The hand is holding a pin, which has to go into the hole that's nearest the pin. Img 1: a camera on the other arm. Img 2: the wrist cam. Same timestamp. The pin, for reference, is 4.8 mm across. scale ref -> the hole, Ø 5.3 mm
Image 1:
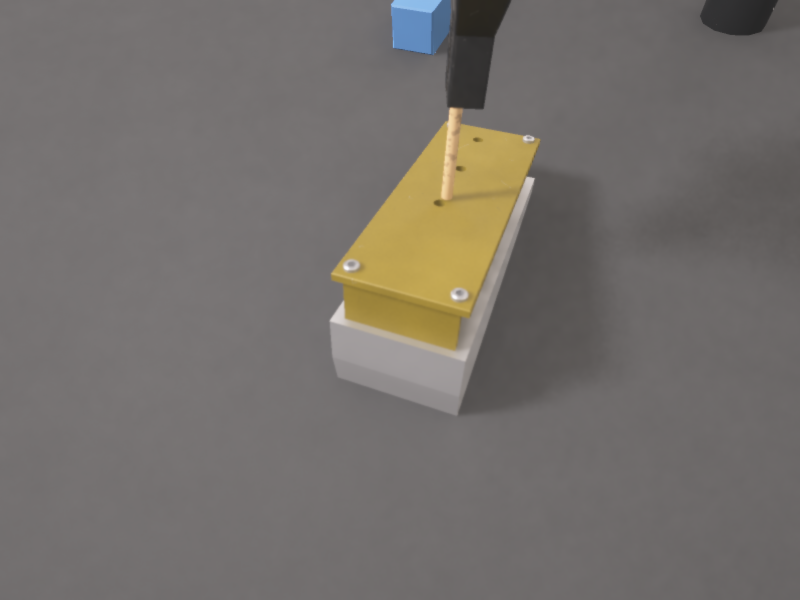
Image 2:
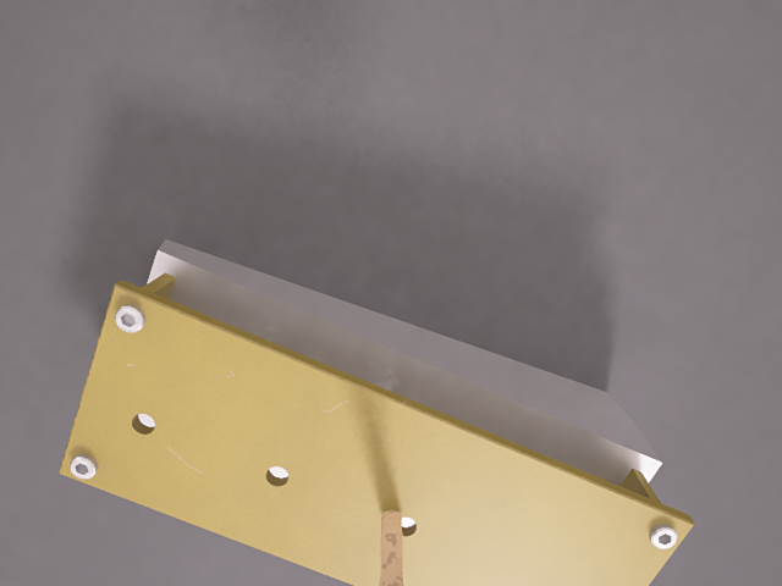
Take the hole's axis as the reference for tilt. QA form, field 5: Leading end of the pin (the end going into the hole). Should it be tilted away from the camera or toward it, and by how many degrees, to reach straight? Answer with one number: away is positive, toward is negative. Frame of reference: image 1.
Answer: -2.3°
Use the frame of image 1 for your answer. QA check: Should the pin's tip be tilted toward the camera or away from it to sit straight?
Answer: The tip should be tilted 2.3° toward the camera.
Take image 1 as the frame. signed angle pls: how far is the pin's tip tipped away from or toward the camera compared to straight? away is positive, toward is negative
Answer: +2.3°
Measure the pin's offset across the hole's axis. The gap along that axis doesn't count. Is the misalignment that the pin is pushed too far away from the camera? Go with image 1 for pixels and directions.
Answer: Yes
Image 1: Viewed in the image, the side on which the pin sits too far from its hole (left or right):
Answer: Right
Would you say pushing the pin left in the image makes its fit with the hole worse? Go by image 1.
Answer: No
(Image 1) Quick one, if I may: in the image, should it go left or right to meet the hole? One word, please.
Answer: left
